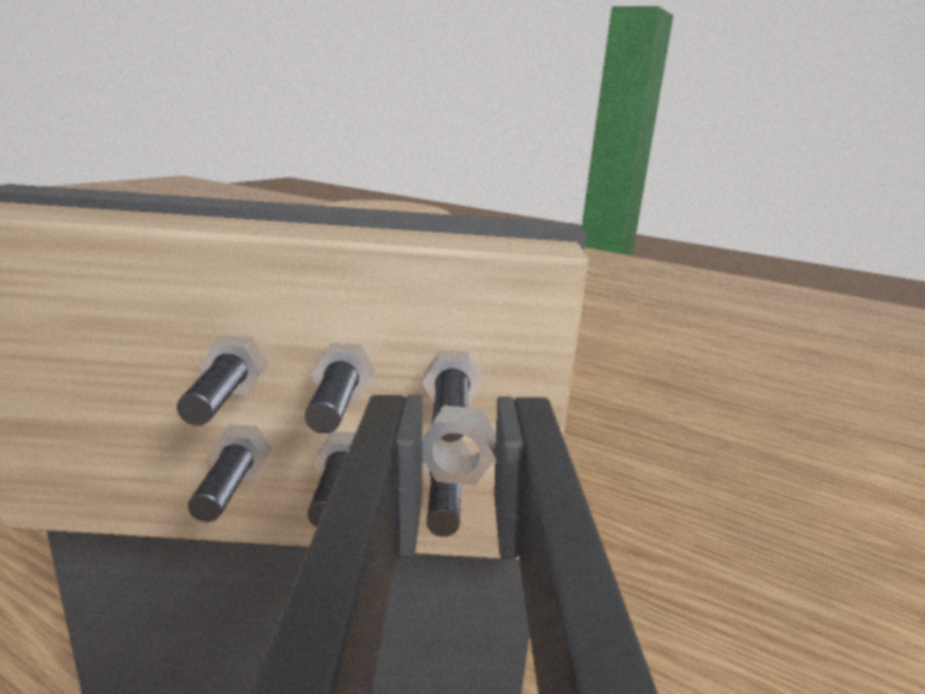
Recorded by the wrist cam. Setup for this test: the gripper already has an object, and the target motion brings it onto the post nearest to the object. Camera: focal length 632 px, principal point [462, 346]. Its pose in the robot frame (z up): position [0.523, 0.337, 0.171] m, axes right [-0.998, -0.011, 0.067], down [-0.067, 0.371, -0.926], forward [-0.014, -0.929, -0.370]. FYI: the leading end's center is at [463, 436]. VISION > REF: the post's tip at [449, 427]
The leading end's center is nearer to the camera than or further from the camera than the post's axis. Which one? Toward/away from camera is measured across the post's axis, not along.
Nearer
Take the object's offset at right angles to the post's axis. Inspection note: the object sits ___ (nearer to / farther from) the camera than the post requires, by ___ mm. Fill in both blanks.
Nearer to, 3.2 mm
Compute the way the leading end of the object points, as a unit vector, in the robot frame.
[-0.18, -0.98, 0.01]
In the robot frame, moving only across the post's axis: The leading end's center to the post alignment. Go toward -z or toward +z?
-z
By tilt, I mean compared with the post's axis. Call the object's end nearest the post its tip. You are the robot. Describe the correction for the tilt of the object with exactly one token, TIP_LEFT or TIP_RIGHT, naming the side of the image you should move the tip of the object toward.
TIP_LEFT
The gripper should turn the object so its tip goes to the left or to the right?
So the tip goes to the left.
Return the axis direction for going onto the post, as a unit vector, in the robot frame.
[0.00, -1.00, 0.00]
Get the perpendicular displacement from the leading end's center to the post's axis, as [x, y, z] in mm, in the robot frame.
[2.0, 0.0, -3.2]
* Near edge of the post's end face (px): [450, 410]
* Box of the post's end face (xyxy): [431, 410, 467, 442]
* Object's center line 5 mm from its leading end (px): [456, 453]
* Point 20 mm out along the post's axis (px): [445, 501]
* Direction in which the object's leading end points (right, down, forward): [0.19, -0.36, 0.91]
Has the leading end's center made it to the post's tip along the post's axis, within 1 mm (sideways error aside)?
No
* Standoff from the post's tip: 8.2 mm
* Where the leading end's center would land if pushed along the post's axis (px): [463, 409]
